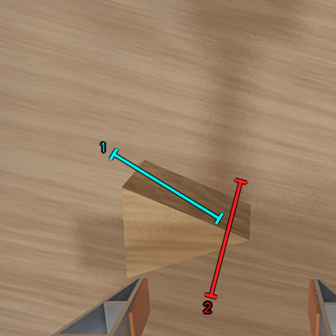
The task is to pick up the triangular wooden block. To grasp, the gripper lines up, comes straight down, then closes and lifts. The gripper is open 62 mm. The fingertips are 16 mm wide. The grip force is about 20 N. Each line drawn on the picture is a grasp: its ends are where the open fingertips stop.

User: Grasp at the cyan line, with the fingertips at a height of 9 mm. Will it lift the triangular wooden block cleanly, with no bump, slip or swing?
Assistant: No
